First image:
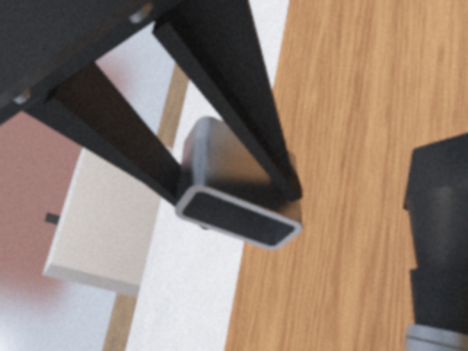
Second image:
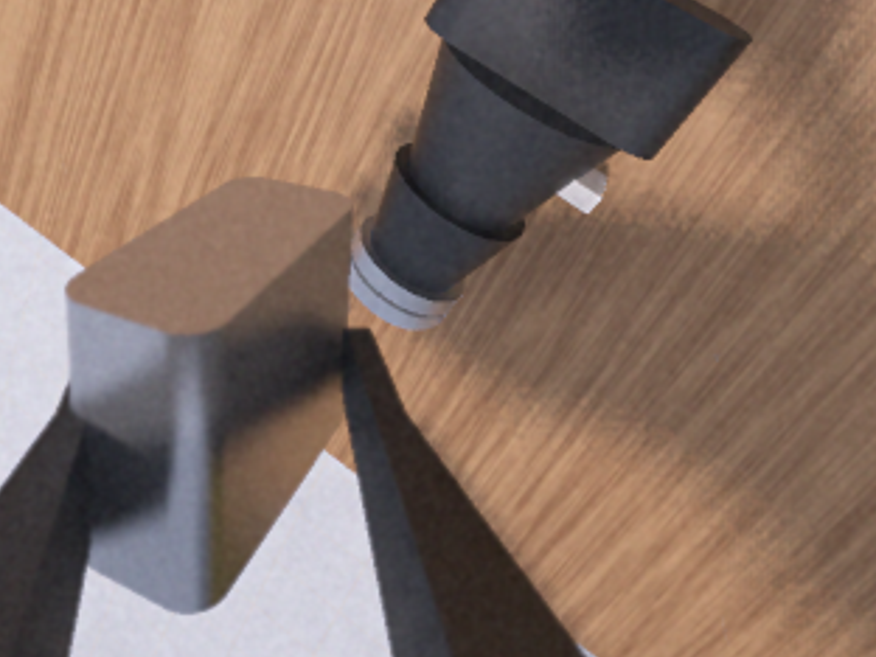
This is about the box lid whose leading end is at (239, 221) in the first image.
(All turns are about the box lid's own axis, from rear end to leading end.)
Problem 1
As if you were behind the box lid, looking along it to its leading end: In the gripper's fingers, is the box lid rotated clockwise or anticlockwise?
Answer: clockwise

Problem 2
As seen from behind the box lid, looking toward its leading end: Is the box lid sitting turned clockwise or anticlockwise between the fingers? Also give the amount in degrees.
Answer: 30 deg clockwise

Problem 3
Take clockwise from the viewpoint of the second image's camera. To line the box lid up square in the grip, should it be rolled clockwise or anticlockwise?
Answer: anticlockwise

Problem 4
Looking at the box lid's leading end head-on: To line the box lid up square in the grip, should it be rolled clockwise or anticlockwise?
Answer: clockwise
